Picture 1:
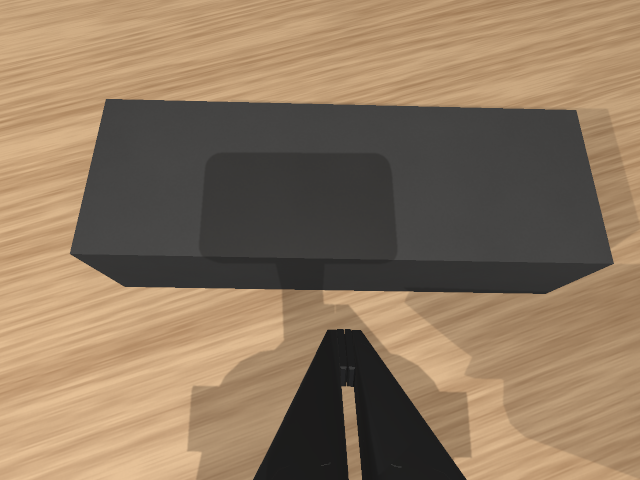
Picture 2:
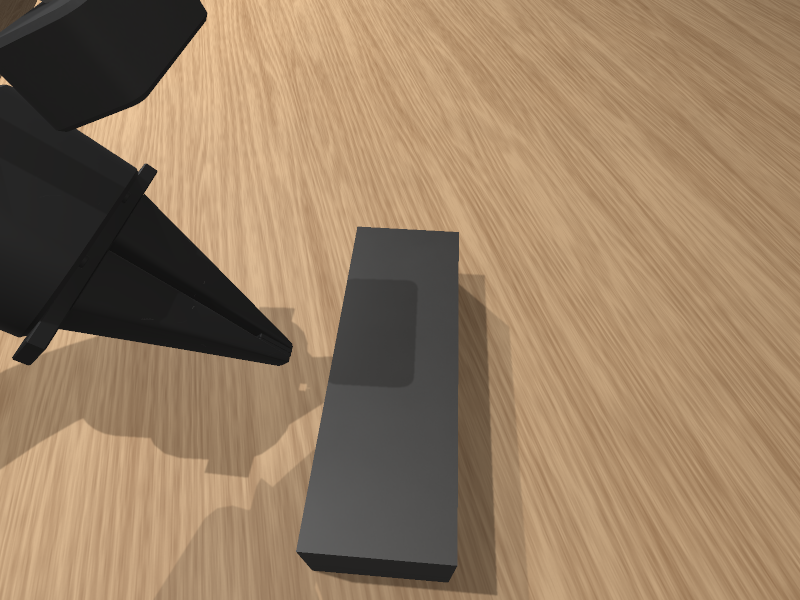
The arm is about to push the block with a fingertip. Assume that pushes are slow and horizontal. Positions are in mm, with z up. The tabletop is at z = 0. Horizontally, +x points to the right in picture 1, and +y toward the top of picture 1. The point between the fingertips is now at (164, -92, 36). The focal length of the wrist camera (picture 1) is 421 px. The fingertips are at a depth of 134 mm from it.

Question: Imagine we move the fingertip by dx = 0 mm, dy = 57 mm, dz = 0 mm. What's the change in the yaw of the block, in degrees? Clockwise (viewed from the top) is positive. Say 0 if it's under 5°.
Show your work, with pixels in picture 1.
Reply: The push goes from (343, 337) to (340, 178).
In picture 1, it goes mostly up.
The center of mass is at (339, 202). Projected to the push's height, it's at (342, 185).
The push's line passes through the center of mass.
Pushing up, through the center of mass, slides it with almost no turn.
Answer: 0

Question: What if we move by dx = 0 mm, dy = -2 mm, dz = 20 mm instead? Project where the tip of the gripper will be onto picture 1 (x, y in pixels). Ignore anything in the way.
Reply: (349, 334)

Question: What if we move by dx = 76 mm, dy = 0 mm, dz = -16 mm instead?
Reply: (553, 344)

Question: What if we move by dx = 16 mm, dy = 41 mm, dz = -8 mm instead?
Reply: (381, 227)

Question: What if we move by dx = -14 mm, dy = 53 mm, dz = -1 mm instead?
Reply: (302, 190)

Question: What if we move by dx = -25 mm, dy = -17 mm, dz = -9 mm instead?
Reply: (266, 393)
